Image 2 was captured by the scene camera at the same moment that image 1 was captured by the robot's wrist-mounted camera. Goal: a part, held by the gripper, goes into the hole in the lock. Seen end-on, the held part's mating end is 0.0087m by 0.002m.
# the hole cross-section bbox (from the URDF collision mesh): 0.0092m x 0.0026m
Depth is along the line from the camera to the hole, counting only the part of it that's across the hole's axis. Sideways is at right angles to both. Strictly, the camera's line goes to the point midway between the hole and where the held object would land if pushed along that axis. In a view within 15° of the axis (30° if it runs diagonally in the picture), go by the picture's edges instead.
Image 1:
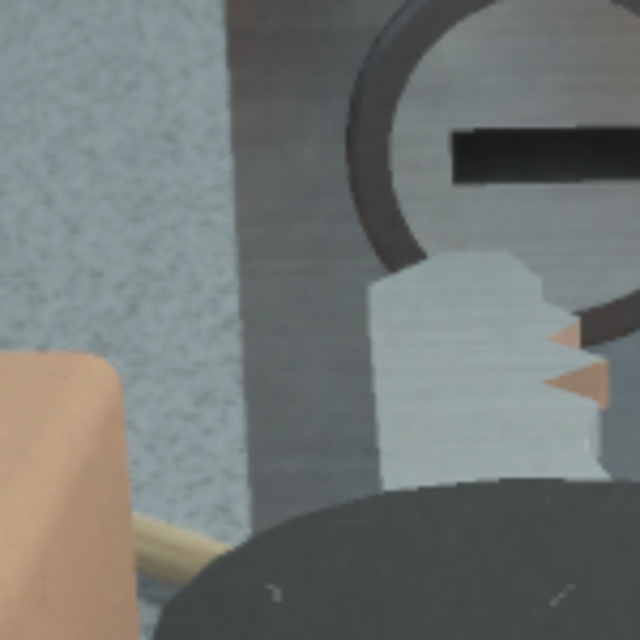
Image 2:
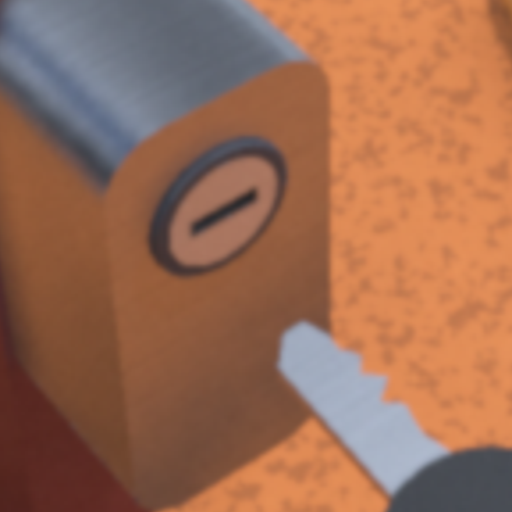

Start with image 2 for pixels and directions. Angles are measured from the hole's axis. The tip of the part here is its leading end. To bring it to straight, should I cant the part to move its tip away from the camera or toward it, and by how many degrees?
Tip away from the camera, 8°
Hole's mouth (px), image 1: (553, 155)
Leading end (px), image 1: (475, 275)
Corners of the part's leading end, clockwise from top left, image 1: (442, 252), (507, 250), (508, 297), (443, 299)
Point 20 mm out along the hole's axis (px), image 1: (581, 274)
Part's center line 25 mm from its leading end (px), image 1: (519, 574)
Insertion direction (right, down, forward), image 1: [-0.09, -0.37, 0.93]
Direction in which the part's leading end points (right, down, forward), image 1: [-0.11, -0.49, 0.86]
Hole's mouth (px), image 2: (223, 212)
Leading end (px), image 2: (292, 332)
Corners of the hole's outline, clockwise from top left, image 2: (189, 223), (256, 185), (257, 201), (190, 238)
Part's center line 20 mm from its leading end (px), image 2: (414, 468)
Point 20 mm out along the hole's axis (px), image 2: (334, 322)
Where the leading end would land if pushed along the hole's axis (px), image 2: (193, 231)
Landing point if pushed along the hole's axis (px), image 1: (462, 166)
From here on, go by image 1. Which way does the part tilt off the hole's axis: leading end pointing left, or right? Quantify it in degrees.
Left, 1°
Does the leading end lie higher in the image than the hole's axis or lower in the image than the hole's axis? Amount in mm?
0 mm
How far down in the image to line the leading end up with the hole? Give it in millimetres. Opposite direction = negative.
0
